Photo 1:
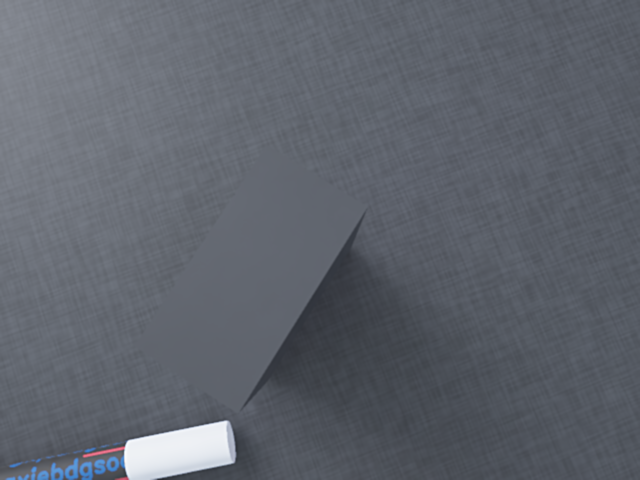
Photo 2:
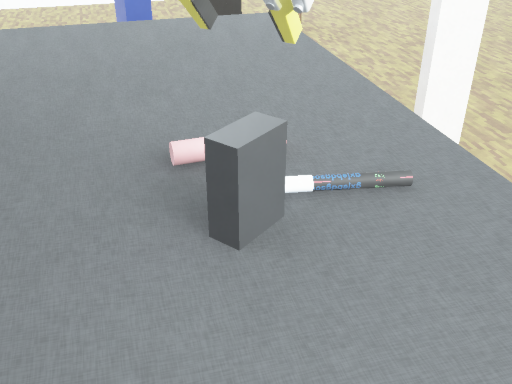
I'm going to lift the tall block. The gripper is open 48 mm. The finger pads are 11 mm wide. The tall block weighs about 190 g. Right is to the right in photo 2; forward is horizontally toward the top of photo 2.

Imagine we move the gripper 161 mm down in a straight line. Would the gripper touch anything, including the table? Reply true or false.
false
